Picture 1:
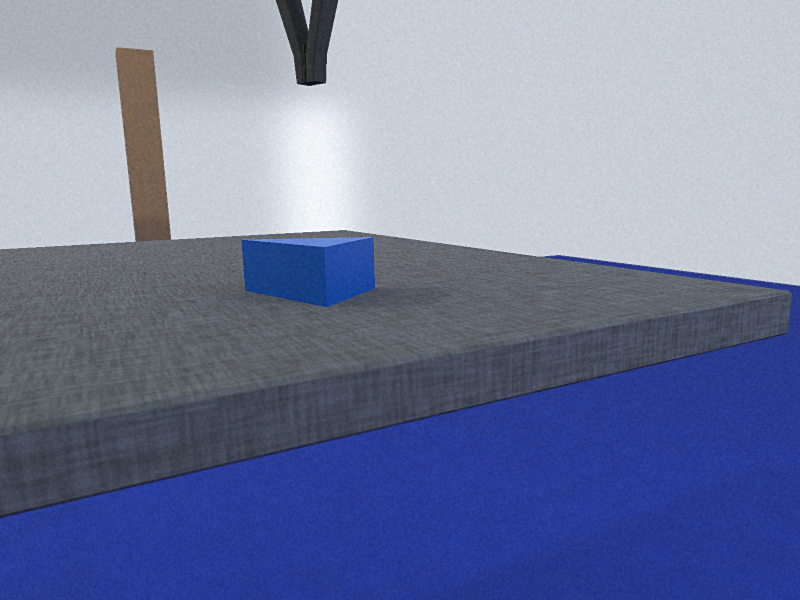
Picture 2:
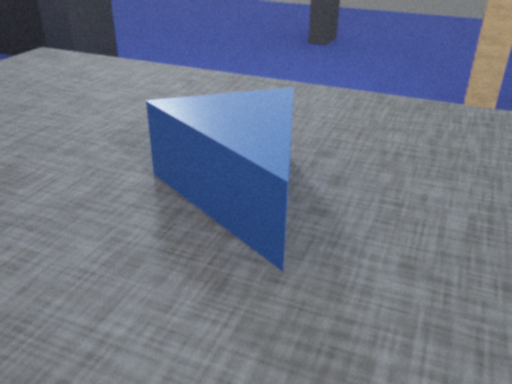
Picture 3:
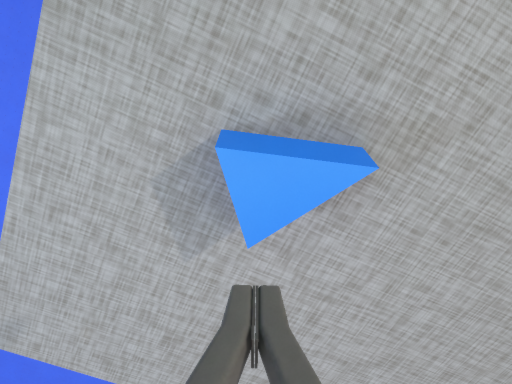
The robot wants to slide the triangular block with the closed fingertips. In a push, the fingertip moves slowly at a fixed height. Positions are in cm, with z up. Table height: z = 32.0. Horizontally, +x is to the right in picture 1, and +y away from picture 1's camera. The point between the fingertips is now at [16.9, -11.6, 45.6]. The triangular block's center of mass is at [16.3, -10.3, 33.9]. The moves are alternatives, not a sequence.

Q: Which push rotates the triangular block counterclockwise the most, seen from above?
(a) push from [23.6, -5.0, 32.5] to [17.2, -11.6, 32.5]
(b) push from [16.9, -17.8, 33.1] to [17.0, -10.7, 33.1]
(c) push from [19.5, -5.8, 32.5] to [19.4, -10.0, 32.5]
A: (b)

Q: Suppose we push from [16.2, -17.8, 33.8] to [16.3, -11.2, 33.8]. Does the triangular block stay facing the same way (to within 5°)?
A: No.

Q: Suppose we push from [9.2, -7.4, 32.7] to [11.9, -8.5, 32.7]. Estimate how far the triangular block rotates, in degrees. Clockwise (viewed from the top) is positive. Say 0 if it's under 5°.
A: 0

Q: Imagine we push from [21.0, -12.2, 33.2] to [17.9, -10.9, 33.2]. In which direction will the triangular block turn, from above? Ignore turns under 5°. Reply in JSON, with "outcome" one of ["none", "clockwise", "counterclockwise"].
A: {"outcome": "none"}
